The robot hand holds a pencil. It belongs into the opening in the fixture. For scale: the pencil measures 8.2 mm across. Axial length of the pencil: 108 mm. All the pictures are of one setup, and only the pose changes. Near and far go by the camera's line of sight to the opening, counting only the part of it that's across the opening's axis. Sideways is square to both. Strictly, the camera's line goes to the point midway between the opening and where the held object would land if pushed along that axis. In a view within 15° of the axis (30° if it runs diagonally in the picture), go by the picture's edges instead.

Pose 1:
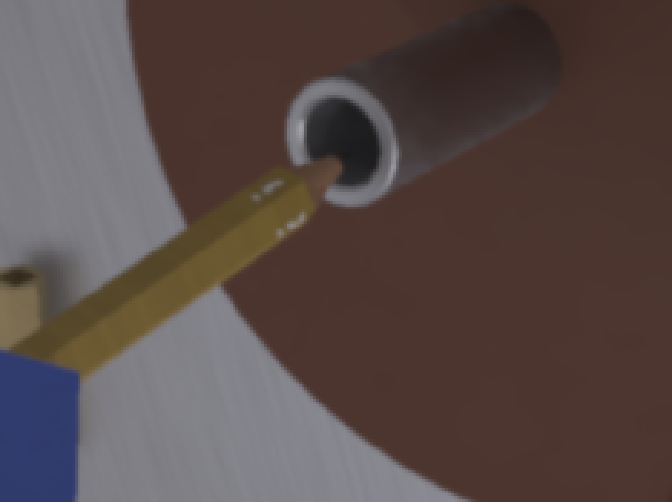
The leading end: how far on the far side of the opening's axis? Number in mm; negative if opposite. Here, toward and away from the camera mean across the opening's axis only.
-0.9

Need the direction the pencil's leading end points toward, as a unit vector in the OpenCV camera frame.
[0.74, -0.52, 0.43]

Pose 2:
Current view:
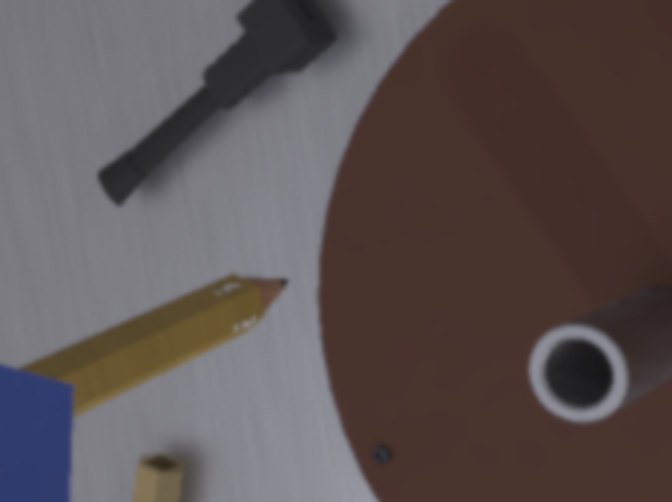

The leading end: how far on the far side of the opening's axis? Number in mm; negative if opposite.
3.7

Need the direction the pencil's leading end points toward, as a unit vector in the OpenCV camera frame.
[0.66, -0.30, 0.69]

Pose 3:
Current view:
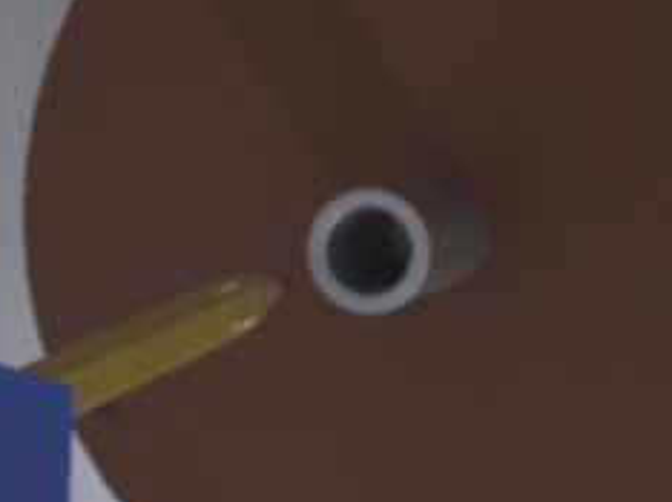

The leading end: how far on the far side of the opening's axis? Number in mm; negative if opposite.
11.8

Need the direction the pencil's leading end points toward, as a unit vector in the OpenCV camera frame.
[0.66, -0.30, 0.69]

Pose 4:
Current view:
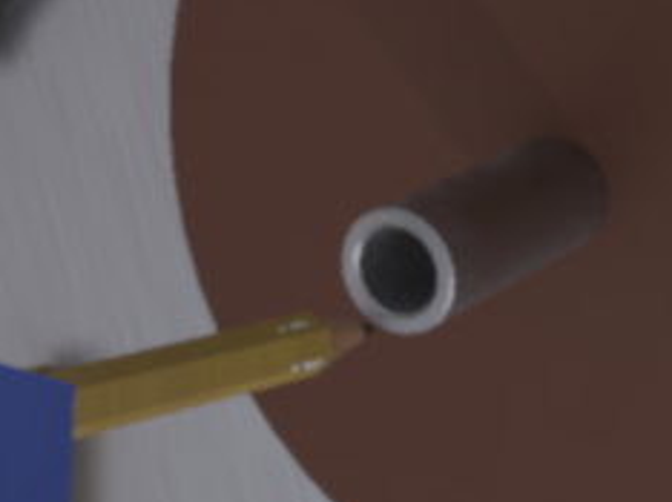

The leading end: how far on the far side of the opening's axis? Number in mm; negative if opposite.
7.3

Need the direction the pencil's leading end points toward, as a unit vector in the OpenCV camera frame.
[0.82, -0.19, 0.54]

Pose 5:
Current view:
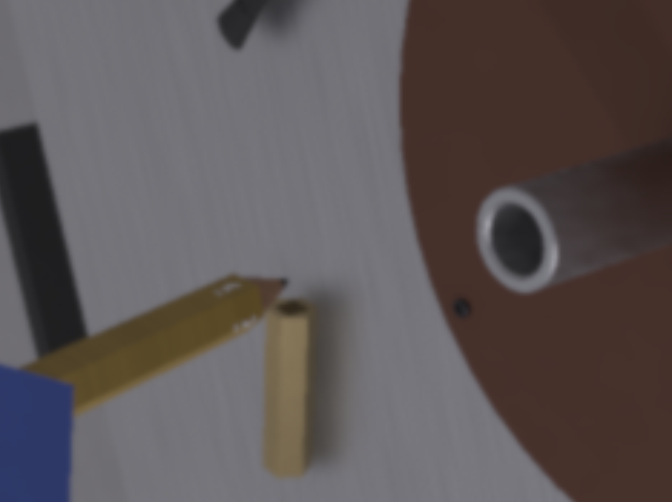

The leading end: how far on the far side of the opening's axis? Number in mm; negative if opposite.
-6.9

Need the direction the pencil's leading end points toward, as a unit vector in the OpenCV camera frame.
[0.66, -0.30, 0.69]

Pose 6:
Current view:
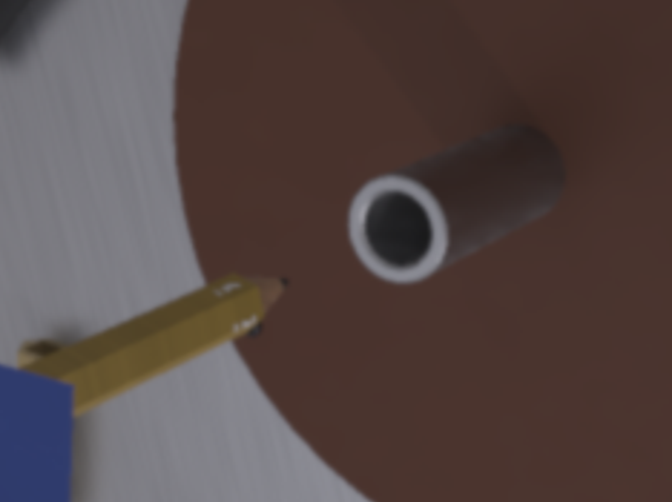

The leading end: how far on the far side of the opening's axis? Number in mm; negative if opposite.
0.0

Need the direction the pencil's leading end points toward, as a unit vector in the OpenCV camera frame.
[0.66, -0.30, 0.69]
